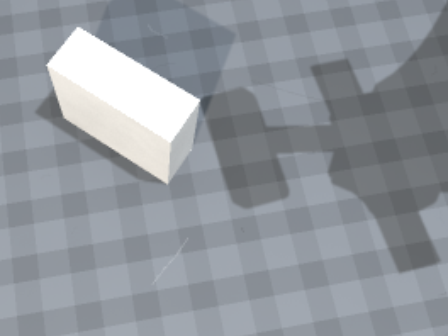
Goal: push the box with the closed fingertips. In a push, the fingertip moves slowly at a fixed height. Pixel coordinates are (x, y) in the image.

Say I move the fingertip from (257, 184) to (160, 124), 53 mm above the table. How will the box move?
It slides along with almost no turn.
